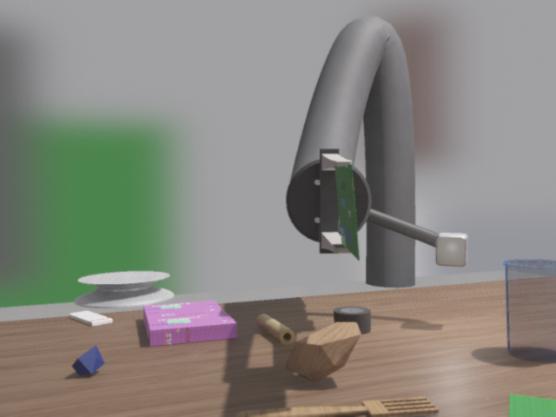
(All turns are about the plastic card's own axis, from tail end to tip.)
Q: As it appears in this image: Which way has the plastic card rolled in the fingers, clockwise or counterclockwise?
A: Counterclockwise
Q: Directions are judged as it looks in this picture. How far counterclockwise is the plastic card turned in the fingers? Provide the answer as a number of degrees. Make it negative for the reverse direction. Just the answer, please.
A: 5.1
